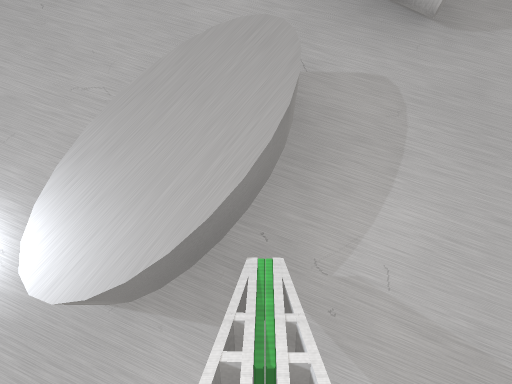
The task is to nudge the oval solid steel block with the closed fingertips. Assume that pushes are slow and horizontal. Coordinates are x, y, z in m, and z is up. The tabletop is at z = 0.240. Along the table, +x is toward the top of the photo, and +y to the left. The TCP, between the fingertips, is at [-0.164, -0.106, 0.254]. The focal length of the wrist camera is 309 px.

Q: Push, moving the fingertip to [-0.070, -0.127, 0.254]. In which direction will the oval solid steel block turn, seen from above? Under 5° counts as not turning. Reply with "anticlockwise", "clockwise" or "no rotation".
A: no rotation

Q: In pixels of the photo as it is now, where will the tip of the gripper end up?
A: [310, 58]

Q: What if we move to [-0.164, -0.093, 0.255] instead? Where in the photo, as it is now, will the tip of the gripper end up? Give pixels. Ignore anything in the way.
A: [226, 272]

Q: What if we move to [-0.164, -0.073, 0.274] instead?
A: [151, 265]

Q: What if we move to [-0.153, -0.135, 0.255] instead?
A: [348, 239]
